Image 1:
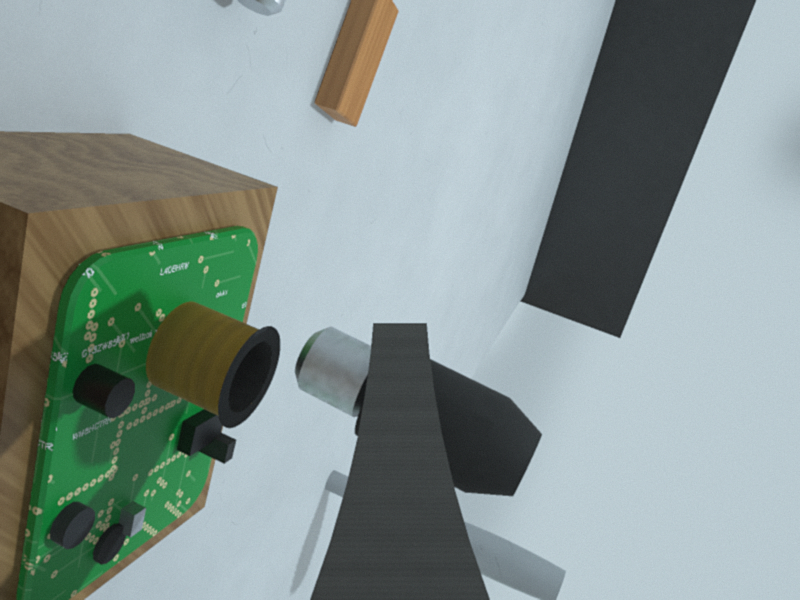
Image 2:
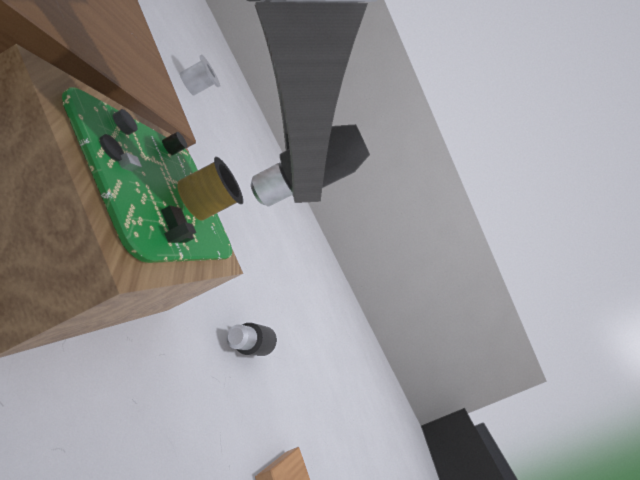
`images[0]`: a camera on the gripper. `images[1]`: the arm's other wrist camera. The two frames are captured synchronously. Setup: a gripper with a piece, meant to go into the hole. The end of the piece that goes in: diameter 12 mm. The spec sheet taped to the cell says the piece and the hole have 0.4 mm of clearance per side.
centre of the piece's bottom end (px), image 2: (257, 193)
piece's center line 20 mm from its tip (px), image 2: (307, 168)
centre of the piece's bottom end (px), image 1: (307, 353)
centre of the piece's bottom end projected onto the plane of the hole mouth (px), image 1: (278, 341)
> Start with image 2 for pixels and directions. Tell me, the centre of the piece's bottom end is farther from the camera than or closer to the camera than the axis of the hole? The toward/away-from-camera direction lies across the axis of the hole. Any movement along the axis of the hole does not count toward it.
farther
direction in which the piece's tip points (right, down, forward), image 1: [-0.88, -0.42, 0.21]
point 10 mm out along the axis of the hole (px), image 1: (302, 400)
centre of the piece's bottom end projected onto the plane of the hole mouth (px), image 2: (242, 201)
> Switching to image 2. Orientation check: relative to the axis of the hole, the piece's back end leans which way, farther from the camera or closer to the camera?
closer
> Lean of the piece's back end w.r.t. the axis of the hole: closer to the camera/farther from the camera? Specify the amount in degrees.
5° closer
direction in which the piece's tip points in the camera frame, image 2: [-0.89, 0.41, 0.20]
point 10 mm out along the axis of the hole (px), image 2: (254, 167)
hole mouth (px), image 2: (229, 180)
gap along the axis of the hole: 6 mm
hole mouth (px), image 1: (250, 377)
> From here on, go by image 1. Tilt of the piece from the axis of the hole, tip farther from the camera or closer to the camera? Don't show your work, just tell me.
closer
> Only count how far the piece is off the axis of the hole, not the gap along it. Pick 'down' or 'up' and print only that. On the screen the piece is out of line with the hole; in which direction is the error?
up
